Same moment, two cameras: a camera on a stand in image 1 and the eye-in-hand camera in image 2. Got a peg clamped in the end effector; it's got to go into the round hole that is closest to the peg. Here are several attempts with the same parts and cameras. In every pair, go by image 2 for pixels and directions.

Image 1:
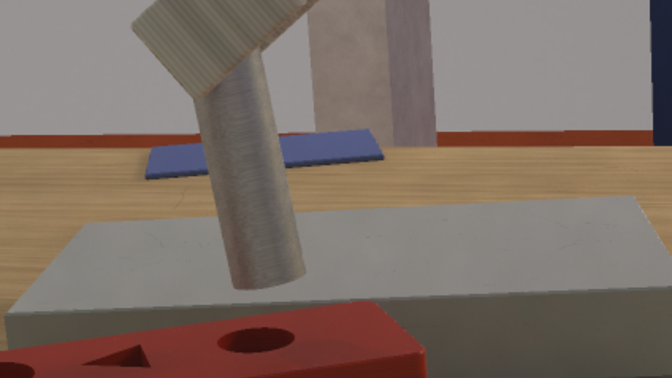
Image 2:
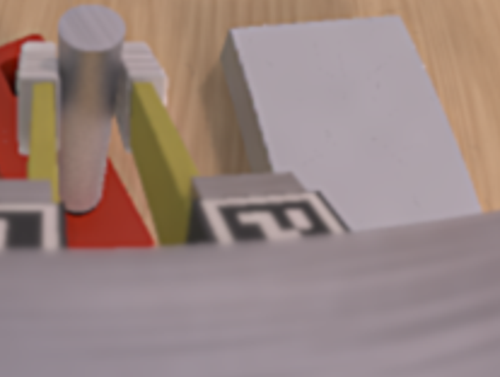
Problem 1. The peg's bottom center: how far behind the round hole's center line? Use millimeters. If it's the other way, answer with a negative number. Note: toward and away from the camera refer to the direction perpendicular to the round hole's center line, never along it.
-3.5
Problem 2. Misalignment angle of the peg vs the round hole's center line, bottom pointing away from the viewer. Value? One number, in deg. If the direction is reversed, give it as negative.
-7.8
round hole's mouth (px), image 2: (77, 194)
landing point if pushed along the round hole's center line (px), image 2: (77, 204)

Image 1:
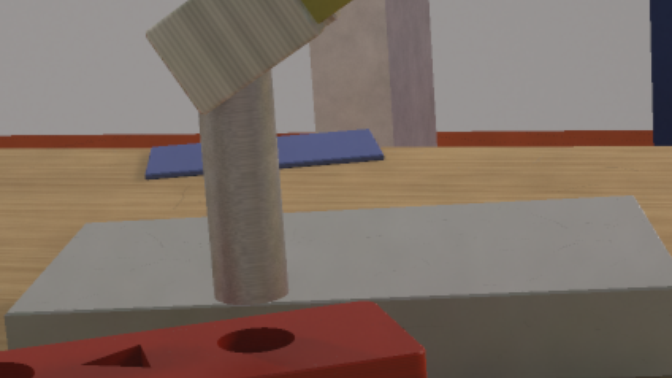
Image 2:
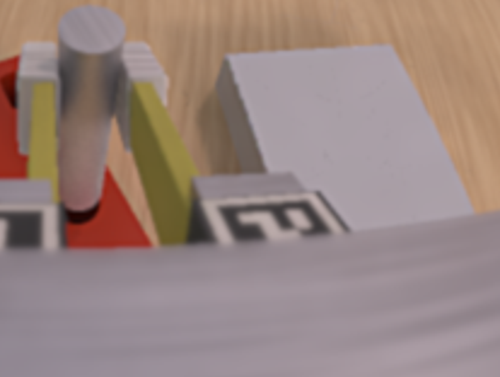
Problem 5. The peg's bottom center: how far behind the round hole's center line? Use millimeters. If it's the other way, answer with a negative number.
0.1
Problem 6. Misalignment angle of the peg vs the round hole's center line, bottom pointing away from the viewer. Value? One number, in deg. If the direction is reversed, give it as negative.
0.0
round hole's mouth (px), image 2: (76, 203)
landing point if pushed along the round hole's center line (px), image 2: (76, 203)

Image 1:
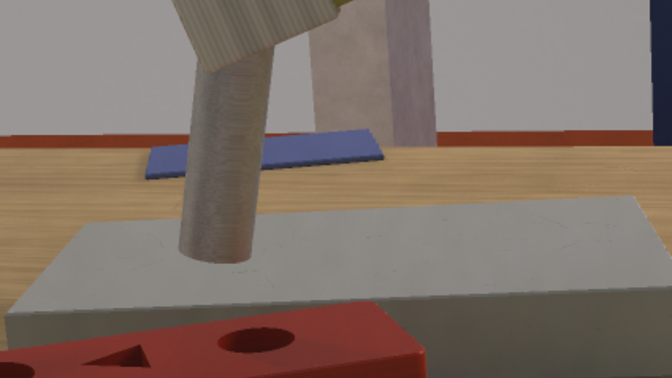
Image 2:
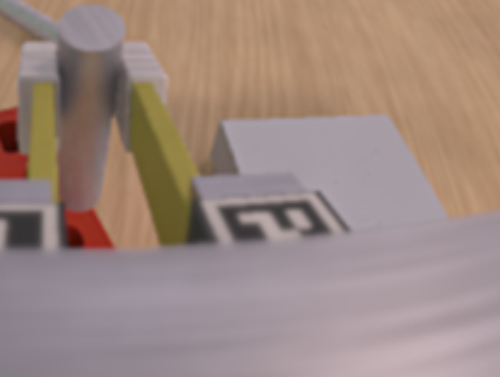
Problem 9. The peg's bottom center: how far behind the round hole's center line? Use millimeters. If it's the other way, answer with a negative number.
7.7
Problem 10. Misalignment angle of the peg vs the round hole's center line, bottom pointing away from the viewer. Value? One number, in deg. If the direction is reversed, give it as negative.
11.0
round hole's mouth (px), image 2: (60, 241)
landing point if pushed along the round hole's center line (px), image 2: (75, 223)

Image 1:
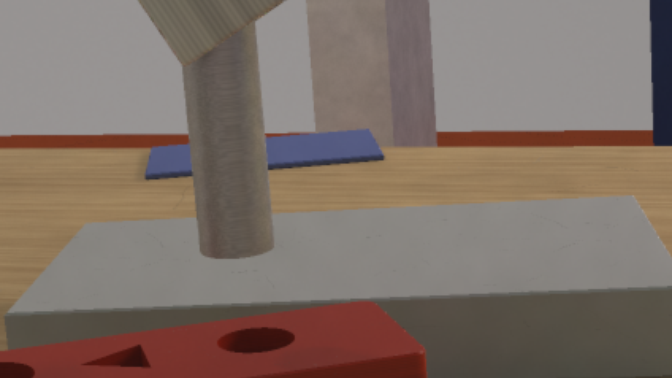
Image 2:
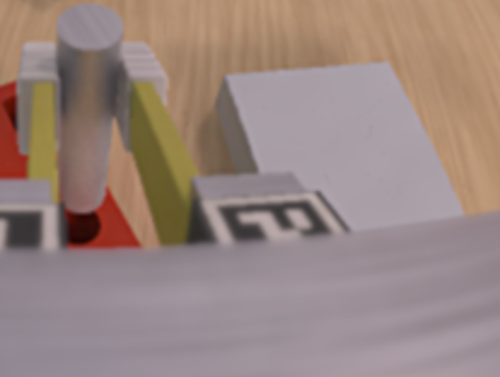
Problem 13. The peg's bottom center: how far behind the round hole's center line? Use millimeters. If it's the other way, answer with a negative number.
2.2
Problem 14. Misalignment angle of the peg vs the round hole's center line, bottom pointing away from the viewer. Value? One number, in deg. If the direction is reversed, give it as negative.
-0.2
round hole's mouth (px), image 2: (78, 224)
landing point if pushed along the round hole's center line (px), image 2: (79, 218)

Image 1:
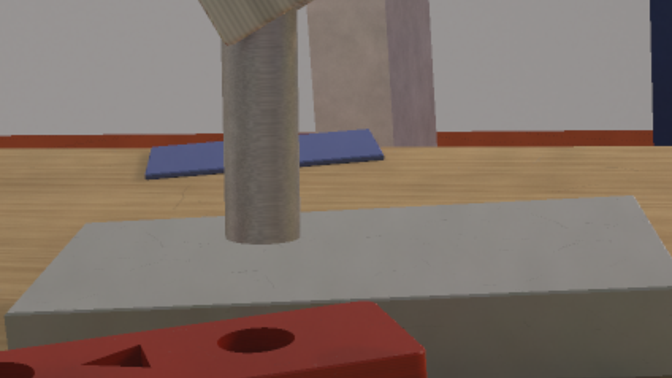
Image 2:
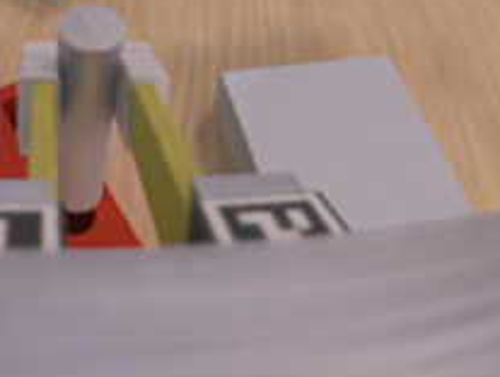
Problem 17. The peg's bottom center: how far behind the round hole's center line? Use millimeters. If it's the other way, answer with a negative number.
-2.6
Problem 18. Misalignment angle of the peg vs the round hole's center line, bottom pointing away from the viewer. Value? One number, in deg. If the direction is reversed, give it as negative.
2.9
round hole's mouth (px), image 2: (74, 216)
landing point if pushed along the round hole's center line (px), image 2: (78, 222)

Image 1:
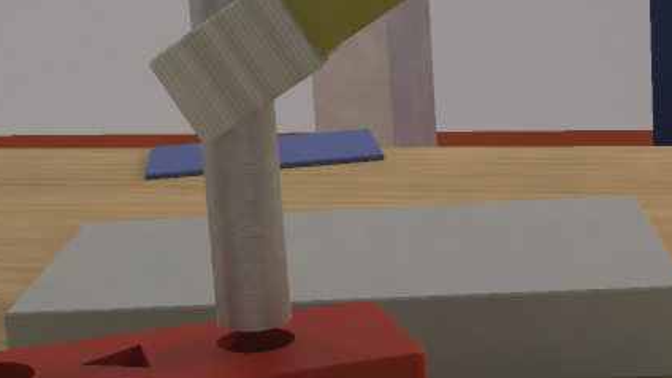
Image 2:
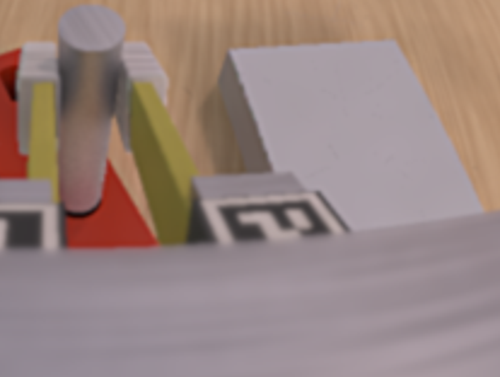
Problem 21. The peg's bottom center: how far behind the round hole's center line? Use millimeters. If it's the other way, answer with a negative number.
0.0
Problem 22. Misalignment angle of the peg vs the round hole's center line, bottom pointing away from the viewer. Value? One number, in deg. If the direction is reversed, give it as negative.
0.0
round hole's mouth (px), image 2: (77, 197)
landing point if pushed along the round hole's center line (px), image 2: (77, 197)
